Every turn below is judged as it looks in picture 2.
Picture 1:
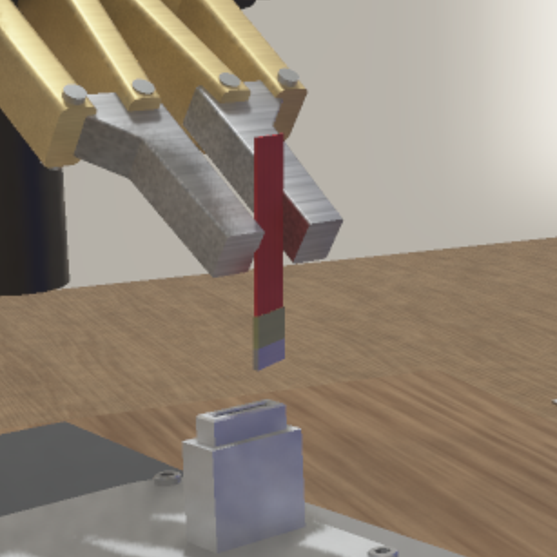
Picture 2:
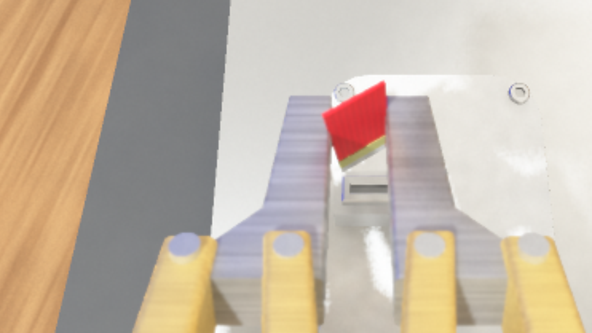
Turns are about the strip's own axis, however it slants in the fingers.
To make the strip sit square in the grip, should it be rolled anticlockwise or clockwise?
clockwise
